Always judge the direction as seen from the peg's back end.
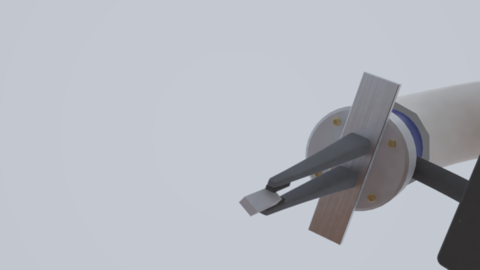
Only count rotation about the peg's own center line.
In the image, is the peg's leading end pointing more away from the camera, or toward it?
toward

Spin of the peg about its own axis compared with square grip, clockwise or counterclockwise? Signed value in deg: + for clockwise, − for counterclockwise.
-26
